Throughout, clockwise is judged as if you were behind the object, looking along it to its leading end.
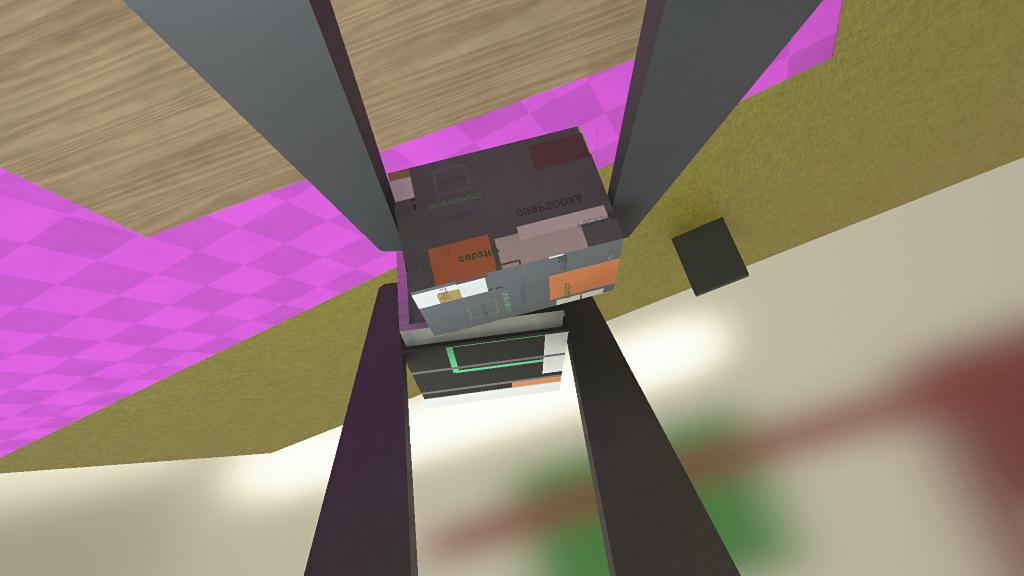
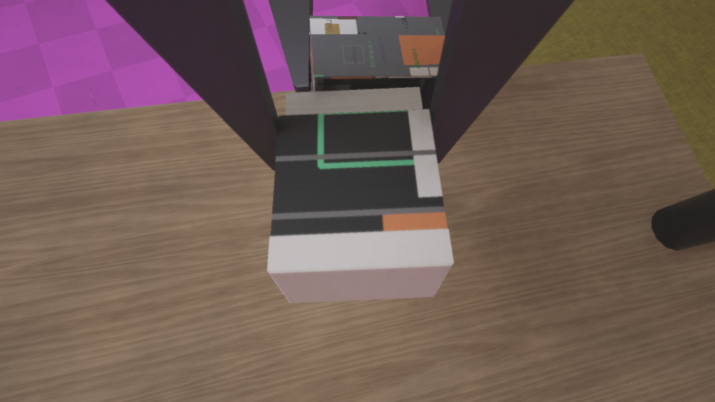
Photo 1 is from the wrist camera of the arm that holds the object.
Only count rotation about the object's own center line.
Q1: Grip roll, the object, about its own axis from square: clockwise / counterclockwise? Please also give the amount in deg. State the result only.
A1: Counterclockwise, 11°
